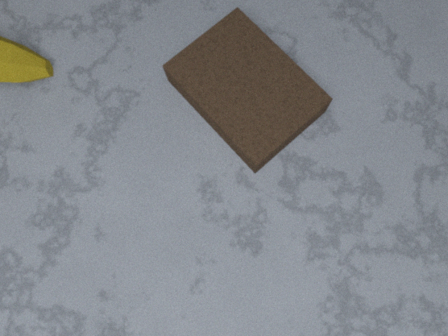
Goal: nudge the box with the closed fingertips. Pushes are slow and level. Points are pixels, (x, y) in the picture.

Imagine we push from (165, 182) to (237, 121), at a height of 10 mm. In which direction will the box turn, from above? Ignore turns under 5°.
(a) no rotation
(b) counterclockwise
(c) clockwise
b
